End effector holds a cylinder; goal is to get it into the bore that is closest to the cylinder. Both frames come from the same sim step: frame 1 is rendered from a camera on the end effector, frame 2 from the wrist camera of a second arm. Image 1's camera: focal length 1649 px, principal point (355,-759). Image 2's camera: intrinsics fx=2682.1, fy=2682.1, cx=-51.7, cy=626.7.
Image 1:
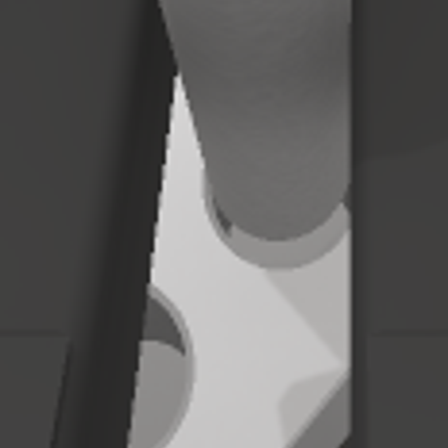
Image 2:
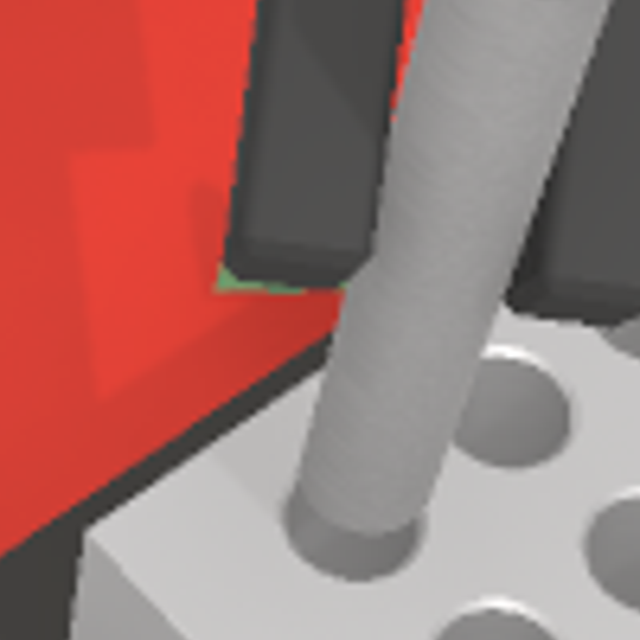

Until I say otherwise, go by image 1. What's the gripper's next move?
It's lined up and straight, so guide it straight in.
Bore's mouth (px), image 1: (282,178)
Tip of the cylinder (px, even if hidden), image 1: (280,163)
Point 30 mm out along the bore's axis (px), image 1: (271,93)
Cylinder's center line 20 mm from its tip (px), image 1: (272,106)
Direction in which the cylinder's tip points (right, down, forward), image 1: [0.00, 0.67, 0.74]
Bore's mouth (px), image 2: (353,516)
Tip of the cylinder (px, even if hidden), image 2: (363,484)
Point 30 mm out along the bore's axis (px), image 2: (402,358)
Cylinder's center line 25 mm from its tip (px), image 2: (405,350)
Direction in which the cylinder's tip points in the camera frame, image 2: [-0.03, 0.47, 0.88]
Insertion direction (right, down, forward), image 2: [-0.03, 0.47, 0.88]
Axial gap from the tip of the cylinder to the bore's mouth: 6.3 mm
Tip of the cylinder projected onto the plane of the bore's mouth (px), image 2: (353,515)
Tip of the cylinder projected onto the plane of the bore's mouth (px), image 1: (282,179)

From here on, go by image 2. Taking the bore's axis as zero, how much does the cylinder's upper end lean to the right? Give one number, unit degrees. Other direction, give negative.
0.0
